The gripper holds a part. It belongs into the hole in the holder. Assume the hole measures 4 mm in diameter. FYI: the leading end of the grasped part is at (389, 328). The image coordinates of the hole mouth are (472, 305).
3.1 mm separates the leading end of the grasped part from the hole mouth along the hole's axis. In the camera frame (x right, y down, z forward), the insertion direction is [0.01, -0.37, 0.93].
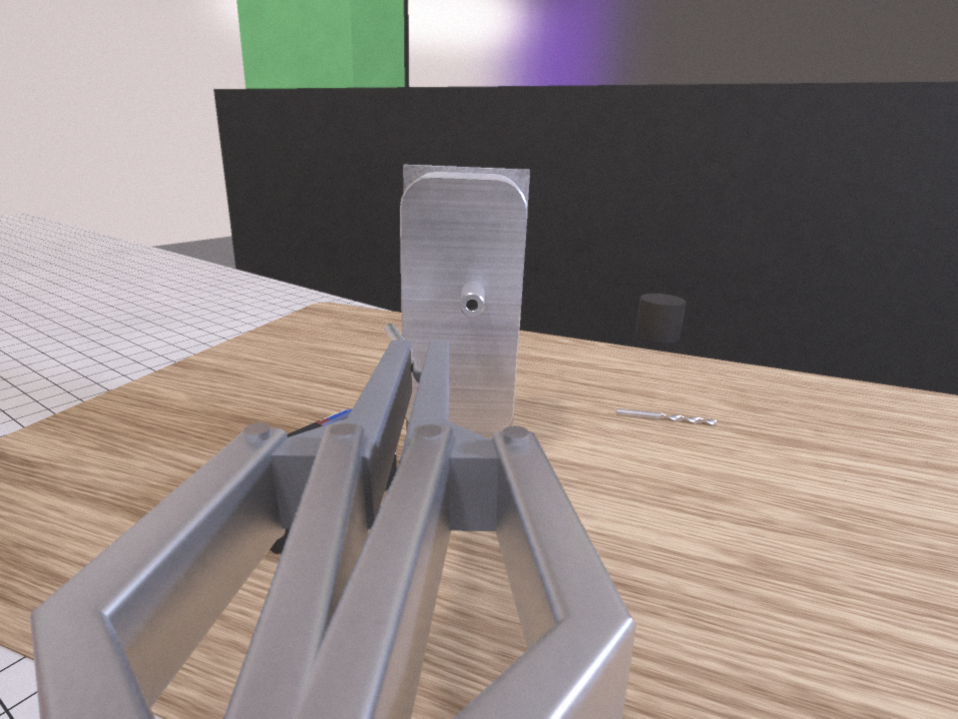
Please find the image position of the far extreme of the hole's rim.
(470, 310)
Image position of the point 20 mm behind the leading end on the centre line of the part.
(400, 344)
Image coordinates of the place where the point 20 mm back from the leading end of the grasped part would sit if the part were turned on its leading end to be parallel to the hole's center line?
(379, 349)
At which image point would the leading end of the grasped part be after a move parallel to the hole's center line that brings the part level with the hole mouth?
(391, 325)
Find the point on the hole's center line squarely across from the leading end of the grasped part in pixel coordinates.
(471, 307)
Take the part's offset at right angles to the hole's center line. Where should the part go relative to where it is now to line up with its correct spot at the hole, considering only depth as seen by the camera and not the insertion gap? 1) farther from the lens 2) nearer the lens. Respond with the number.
2
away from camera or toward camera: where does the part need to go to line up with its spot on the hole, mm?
toward camera, 15 mm
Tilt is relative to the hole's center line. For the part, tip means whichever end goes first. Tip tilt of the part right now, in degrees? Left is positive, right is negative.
+17°
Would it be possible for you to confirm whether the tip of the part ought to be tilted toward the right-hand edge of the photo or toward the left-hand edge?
It ought to be tilted toward the right-hand edge.
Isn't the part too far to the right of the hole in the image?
No
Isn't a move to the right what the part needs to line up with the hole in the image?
Yes
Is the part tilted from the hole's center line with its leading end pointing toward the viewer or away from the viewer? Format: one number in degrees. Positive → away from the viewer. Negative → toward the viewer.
9
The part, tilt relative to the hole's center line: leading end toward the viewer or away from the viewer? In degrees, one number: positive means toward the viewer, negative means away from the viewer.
-9
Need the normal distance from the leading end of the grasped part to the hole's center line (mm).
29
